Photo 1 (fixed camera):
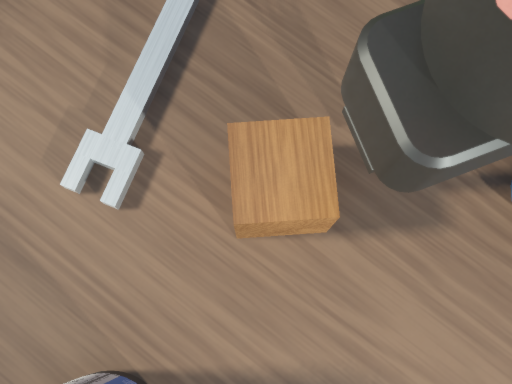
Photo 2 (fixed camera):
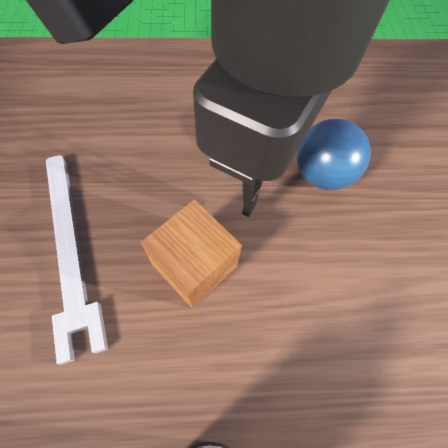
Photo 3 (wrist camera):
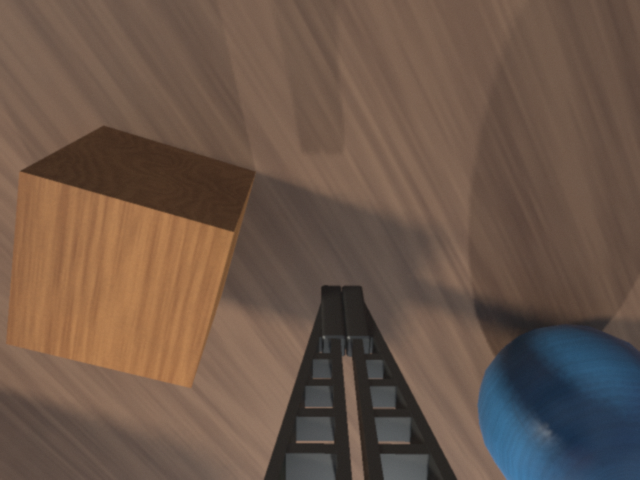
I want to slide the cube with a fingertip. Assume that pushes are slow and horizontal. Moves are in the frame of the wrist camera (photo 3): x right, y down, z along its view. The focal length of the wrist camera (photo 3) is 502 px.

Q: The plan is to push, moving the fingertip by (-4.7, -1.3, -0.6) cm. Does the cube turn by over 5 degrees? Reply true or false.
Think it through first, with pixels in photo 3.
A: The push goes from (341, 294) to (195, 255).
In photo 3, it goes mostly left.
The center of mass is at (144, 248). Projected to the push's height, it's at (149, 241).
The push's line passes through the center of mass.
Pushing left, through the center of mass, slides it with almost no turn.
Answer: false
